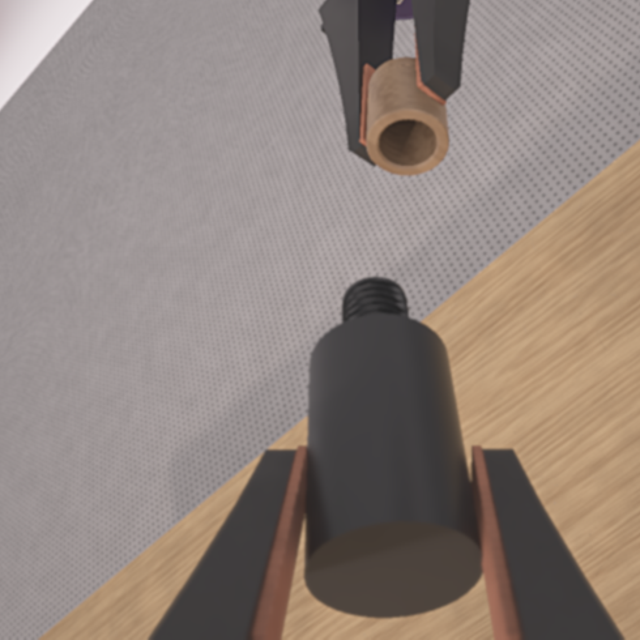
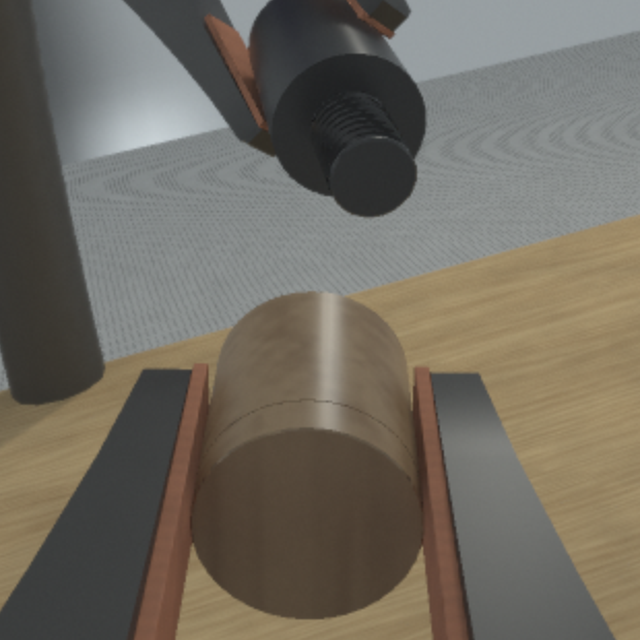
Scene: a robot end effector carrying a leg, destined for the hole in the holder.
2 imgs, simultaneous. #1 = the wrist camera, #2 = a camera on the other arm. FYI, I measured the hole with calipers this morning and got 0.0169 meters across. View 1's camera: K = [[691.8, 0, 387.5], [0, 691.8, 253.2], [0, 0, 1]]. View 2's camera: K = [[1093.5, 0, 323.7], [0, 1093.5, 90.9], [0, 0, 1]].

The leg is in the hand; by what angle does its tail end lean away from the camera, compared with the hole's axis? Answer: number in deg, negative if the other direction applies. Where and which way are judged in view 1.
-10
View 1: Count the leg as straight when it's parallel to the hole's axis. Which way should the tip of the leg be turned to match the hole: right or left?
Right
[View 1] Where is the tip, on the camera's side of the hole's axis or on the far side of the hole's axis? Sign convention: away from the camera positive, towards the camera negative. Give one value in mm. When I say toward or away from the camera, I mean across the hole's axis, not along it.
5.0
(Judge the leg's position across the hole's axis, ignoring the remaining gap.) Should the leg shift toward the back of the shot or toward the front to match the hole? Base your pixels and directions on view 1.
Toward the front
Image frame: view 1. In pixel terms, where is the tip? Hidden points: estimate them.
(374, 300)
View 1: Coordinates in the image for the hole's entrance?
(407, 144)
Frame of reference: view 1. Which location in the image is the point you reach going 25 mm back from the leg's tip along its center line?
(380, 377)
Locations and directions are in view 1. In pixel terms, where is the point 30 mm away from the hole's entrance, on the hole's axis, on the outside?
(409, 216)
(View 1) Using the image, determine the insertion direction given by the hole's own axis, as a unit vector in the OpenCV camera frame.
[0.00, -0.73, 0.69]
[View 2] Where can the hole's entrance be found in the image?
(312, 374)
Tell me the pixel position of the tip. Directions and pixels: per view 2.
(374, 179)
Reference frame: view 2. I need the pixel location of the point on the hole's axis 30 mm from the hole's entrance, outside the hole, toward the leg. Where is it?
(316, 262)
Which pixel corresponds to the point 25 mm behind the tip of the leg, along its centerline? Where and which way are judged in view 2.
(346, 120)
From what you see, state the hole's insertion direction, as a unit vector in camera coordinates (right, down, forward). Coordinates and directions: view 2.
[-0.01, 0.32, -0.95]
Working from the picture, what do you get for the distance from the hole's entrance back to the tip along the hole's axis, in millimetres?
53.8
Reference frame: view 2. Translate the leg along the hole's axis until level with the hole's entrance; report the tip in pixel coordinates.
(388, 351)
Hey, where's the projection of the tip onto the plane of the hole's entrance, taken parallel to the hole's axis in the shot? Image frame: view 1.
(377, 158)
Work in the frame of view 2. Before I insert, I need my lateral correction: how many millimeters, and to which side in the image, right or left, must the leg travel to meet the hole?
9.7 mm, left
